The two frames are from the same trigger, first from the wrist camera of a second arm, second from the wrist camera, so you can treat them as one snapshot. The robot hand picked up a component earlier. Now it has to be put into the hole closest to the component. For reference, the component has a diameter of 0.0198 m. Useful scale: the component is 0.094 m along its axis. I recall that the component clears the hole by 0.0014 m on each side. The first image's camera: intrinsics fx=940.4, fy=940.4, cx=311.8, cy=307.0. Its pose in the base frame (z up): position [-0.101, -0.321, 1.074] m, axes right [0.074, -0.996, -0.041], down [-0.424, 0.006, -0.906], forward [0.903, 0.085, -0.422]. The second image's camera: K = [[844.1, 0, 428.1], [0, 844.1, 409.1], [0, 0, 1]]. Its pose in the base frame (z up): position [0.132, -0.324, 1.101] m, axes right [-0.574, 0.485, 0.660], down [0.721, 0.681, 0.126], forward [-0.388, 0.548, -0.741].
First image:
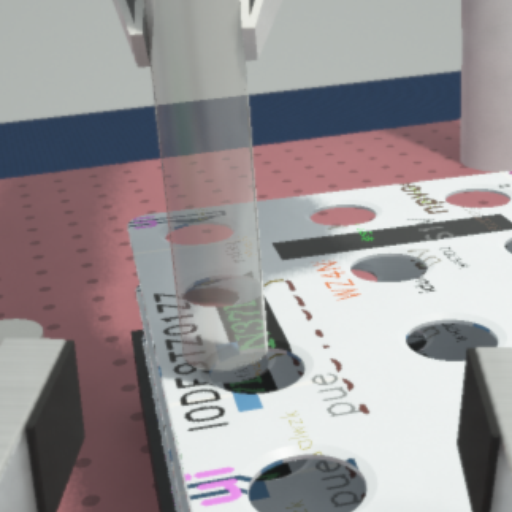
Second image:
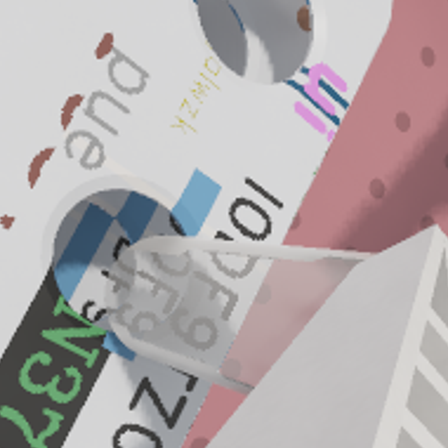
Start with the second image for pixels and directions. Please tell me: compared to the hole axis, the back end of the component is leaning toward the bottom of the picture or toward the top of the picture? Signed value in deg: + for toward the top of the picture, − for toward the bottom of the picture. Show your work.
Leading end at (165, 298)
30 mm back along its center line: (253, 318)
If it were straight, that would be at (261, 304)
The difference has a component of 14.2 px toward the bottom of the picture
At about 7.57 px/mm, that's 14.2 / 7.57 = 1.9 mm
Its back end leans asin(1.9 / 30) = 4° that way, so its leading end points toward the top of the picture
=> -4

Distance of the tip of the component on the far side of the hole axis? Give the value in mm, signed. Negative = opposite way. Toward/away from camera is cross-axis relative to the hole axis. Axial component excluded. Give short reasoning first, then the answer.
The second image: leading end at (165, 298), hole at (129, 261)
The first image: leading end at (225, 355), hole at (257, 365)
Let g be the gap along the axis, d the offset away from the second image's camera, and s the offset downward in the second image
s ≈ 5.5 mm
In the second image it looks 5.0 mm out along the axis: 0.38 g + 0.93 d - 0.05 s = 5.0
In the first image it looks 3.0 mm out along the axis: 0.88 g - 0.29 d + 0.37 s = 3.0
Solving: g = 2.6 mm, d = 4.6 mm
=> 4.6

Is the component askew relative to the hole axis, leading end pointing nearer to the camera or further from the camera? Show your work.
If it were straight, the component would be seen about 24° from end-on
It's seen about 22° from end-on
Its back end leans 24 - 22 = 2° nearer to the camera, so its leading end points further from the camera
=> Further
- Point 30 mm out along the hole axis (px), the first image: (248, 246)
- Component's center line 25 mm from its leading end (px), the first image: (216, 253)
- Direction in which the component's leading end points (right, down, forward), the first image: [0.05, 0.93, 0.35]
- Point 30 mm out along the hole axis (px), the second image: (220, 261)
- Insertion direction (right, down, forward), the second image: [-0.66, -0.13, 0.74]
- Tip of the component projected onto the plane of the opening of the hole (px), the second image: (158, 297)
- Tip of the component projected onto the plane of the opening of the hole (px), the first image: (226, 365)

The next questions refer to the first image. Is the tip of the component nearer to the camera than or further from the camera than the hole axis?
Further

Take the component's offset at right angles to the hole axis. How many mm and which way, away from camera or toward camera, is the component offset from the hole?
1.6 mm away from the camera.
